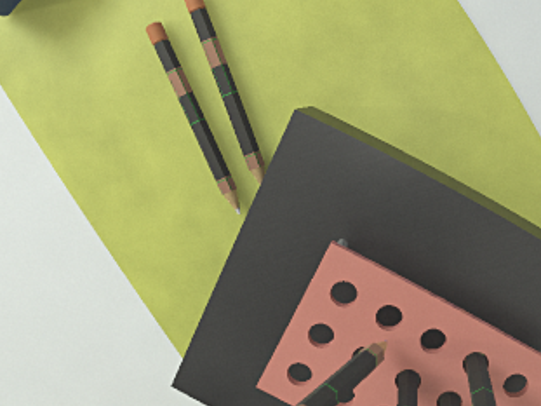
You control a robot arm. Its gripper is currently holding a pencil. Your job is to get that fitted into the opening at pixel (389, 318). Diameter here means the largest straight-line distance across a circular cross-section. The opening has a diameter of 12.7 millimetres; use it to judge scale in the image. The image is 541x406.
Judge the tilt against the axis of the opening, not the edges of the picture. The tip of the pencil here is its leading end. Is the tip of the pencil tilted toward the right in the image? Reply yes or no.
yes
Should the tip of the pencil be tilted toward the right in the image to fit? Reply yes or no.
no
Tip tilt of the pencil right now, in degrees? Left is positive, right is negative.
-20°
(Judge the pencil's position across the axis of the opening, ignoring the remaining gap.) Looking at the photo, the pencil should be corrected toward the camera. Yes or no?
Yes
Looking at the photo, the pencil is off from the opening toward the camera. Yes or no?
No
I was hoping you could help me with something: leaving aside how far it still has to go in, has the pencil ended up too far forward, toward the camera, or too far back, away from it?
back
